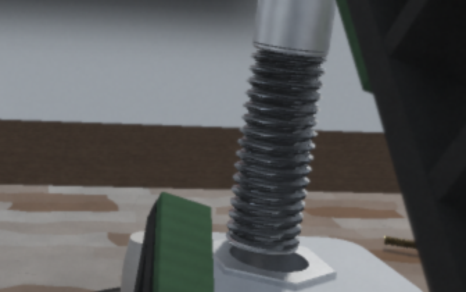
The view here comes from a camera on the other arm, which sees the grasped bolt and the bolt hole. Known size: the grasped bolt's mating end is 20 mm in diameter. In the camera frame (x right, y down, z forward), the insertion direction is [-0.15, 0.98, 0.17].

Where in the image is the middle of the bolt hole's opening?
(269, 257)
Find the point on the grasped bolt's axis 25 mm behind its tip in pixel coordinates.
(275, 150)
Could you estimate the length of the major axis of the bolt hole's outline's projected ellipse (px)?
81
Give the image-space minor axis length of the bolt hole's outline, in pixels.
26
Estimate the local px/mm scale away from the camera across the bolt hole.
1.2
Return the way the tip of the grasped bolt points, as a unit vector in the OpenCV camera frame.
[-0.13, 0.98, 0.17]
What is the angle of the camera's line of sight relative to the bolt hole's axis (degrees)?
72
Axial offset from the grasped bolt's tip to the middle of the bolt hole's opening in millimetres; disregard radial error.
1 mm
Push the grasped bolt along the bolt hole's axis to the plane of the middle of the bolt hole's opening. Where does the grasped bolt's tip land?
(260, 248)
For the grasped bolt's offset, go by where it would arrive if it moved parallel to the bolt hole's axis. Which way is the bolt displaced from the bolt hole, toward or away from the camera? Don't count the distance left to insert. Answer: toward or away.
away
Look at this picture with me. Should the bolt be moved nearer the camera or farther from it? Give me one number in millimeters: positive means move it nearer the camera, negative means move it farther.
+6 mm
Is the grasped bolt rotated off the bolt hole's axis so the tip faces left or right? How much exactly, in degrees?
1° right
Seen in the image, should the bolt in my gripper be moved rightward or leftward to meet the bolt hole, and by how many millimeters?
Rightward, 3 mm
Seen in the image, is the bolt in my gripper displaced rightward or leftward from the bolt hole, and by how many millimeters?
Leftward, 3 mm
